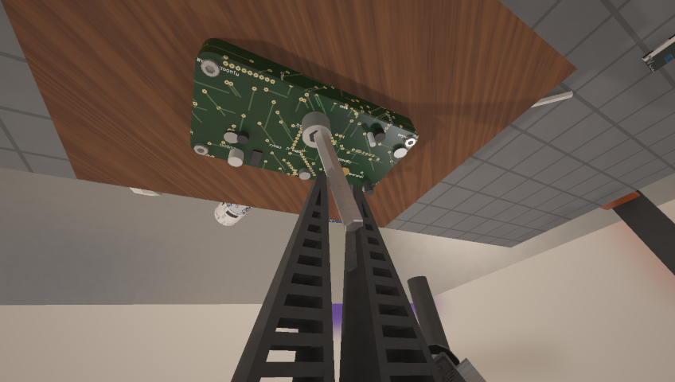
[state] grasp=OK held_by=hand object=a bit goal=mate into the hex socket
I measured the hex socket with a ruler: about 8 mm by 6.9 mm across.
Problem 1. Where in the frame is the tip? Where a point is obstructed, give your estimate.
x=320, y=135

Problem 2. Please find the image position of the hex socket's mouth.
x=317, y=137

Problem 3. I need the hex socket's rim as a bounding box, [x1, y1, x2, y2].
[309, 130, 324, 143]

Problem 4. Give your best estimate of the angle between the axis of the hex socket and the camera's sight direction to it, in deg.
40°

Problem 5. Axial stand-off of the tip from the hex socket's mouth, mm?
0.6 mm

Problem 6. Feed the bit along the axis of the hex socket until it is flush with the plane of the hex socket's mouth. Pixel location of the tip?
x=320, y=134

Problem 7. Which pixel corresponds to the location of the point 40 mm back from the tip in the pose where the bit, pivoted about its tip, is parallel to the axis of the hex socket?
x=329, y=208

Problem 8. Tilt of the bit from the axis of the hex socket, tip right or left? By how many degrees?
Left, 9°

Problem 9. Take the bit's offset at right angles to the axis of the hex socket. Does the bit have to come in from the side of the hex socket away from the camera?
No

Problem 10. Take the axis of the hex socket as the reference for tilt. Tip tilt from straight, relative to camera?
2° away from the camera.

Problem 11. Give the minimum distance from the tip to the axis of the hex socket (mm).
2.0 mm
